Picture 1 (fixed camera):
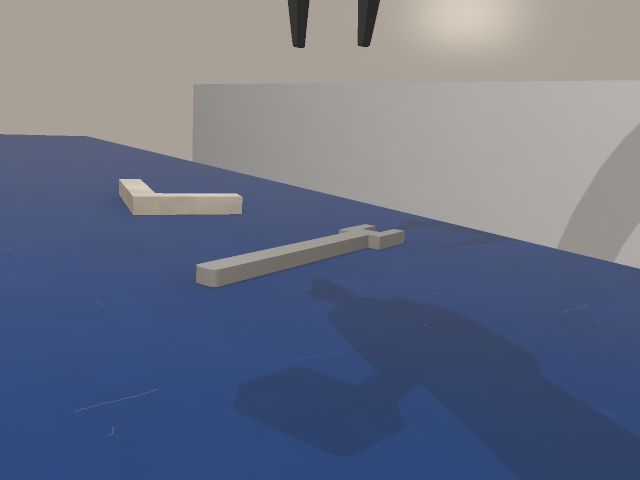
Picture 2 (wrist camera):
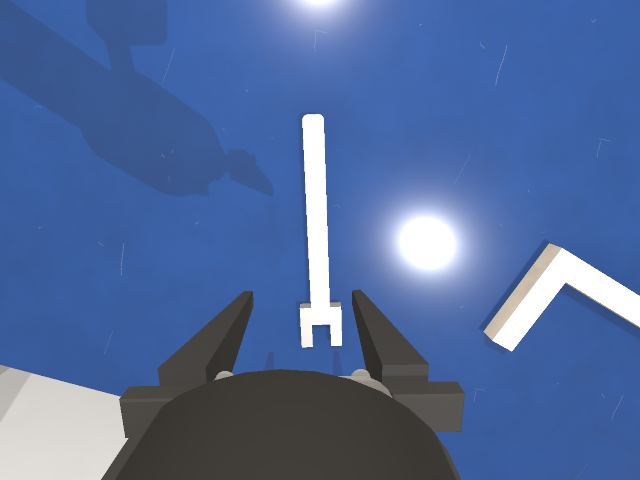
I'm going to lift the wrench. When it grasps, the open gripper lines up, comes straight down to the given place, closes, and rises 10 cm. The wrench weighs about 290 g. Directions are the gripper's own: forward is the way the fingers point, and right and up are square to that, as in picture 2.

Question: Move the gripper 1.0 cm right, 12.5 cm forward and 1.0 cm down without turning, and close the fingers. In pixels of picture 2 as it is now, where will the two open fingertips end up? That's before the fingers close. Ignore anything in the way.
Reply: (291, 249) and (347, 249)

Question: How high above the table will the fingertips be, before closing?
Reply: 1.3 cm

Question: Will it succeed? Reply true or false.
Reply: false

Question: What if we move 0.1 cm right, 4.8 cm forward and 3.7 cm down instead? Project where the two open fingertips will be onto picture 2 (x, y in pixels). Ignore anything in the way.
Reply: (270, 322) and (344, 321)

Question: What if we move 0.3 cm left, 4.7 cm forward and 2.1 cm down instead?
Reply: (262, 300) and (338, 299)

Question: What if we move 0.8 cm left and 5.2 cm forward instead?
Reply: (253, 264) and (329, 264)
